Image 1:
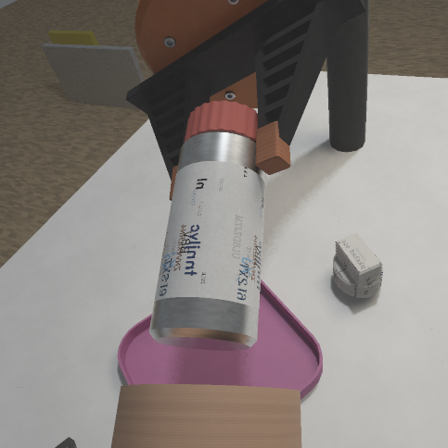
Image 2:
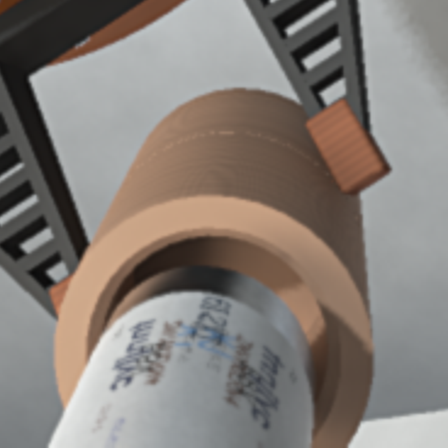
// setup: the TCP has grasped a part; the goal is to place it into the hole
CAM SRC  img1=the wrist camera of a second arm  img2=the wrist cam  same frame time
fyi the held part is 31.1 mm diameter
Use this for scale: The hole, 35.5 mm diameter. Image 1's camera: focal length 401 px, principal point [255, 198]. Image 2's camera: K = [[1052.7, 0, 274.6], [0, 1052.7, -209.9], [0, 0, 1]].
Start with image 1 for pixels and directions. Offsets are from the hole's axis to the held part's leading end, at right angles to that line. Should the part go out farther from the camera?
Yes
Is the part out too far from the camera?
No
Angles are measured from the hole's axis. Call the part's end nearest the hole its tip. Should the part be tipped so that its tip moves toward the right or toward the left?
Its tip should move toward the right.
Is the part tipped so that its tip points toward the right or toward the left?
Its tip points toward the left.
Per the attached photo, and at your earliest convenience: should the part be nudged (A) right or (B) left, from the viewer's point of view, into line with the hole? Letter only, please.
A
